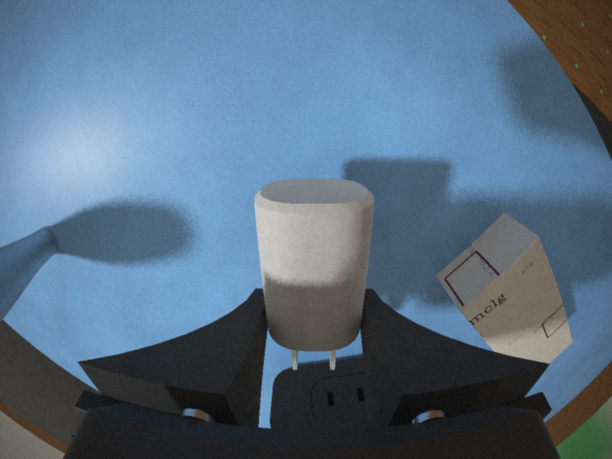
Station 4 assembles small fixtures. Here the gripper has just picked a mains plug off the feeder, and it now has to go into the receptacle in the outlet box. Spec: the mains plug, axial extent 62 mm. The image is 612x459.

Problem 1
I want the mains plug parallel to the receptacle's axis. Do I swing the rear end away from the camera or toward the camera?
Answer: away

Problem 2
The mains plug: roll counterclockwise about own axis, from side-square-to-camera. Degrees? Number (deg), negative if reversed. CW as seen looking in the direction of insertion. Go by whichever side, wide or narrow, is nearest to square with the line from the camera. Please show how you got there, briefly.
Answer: Across its tip, its midline runs from (293, 363) to (334, 363)
Square to the camera, that would run from (293, 363) to (334, 363)
So it's rolled about 0°
Answer: 0

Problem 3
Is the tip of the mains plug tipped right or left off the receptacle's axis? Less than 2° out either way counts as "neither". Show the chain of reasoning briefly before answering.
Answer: Tip at (313, 363)
50 mm back along its center line: (314, 234)
If it were straight, that would be at (277, 236)
The difference has a component of 35.7 px right
At about 4.03 px/mm, that's 35.7 / 4.03 = 8.9 mm
Its rear end leans asin(8.9 / 50) = 10° that way, so its tip points left
Answer: left

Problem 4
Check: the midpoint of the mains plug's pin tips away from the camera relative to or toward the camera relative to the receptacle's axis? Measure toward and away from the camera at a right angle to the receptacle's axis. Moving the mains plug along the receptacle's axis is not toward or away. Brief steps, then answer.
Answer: Tip at (313, 363), receptacle at (345, 396)
Gap along the axis ≈ 29.7 mm
Pushed straight in, it lands at (326, 405)
Its miss has a component of 3.6 px toward the camera
Scale that way ≈ 1.92 px/mm
Offset = 3.6 / 1.92 = 1.9 mm
Answer: toward
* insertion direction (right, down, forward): [0.20, 0.89, 0.41]
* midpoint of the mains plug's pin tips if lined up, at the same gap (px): (336, 353)
